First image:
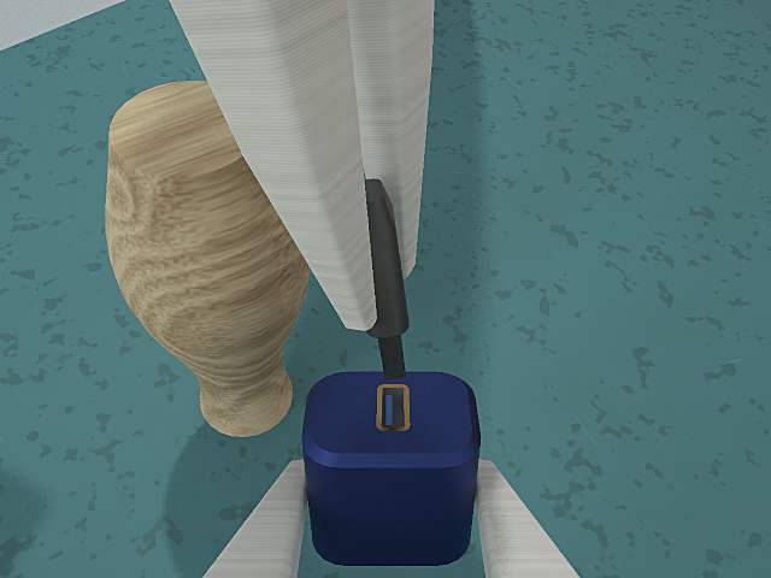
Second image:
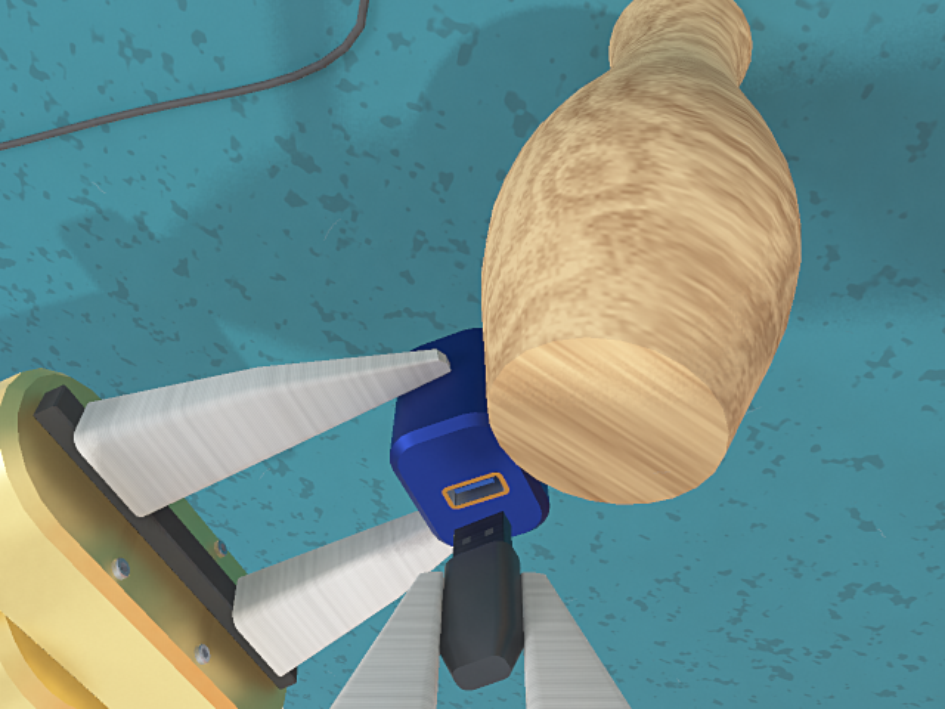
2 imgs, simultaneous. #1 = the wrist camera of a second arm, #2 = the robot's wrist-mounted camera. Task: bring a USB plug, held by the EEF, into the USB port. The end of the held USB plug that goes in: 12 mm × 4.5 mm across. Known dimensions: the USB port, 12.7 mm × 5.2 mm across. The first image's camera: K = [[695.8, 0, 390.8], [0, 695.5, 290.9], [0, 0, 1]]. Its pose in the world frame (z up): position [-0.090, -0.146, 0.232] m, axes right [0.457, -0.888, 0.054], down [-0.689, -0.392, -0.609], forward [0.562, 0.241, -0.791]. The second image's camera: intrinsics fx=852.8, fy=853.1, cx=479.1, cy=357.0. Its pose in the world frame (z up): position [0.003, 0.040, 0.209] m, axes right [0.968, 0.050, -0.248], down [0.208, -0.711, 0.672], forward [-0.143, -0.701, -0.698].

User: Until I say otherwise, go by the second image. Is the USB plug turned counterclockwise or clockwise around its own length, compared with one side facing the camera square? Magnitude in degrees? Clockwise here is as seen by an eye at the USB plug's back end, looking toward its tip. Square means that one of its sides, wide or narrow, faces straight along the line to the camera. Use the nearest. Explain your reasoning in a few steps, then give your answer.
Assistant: Across its tip, its midline runs from (457, 536) to (507, 517)
Square to the camera, that would run from (455, 527) to (510, 527)
So it's rolled about 26° counterclockwise
Answer: 26 degrees counterclockwise

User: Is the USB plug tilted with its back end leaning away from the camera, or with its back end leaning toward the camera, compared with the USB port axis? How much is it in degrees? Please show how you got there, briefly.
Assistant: Tip at (482, 527)
30 mm back along its center line: (481, 627)
If it were straight, that would be at (483, 642)
The difference has a component of 13.8 px toward the camera
At about 3.44 px/mm, that's 13.8 / 3.44 = 4.0 mm
Its back end leans asin(4.0 / 30) = 8° that way, so its tip points away from the camera
Answer: 8 degrees toward

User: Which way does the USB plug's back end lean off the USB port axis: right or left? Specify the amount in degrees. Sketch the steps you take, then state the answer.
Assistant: Tip at (482, 527)
30 mm back along its center line: (481, 627)
If it were straight, that would be at (483, 642)
The difference has a component of 2.0 px left
At about 5.32 px/mm, that's 2.0 / 5.32 = 0.4 mm
Its back end leans asin(0.4 / 30) = 1° that way, so its tip points right
Answer: 1 degree left

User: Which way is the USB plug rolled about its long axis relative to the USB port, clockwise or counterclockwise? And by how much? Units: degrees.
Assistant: 3 degrees counterclockwise

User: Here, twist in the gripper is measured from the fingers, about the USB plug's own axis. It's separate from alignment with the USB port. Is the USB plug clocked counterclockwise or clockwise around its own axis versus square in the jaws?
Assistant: counterclockwise
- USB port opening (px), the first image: (393, 406)
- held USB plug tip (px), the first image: (394, 362)
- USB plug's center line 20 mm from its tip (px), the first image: (381, 285)
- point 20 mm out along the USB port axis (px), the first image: (393, 337)
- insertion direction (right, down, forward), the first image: [0.00, 0.82, 0.57]
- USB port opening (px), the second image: (475, 490)
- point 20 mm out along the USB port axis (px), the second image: (475, 556)
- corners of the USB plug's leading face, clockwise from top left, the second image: (453, 529), (502, 509), (511, 525), (462, 544)
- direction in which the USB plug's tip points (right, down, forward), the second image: [0.01, -0.45, 0.90]
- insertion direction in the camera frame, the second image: [-0.01, -0.56, 0.83]
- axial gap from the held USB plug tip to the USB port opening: 12.0 mm
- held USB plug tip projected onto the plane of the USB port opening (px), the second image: (482, 489)
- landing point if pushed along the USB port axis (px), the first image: (393, 402)

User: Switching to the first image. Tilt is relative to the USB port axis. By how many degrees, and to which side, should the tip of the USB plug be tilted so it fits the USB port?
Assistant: 7° to the left
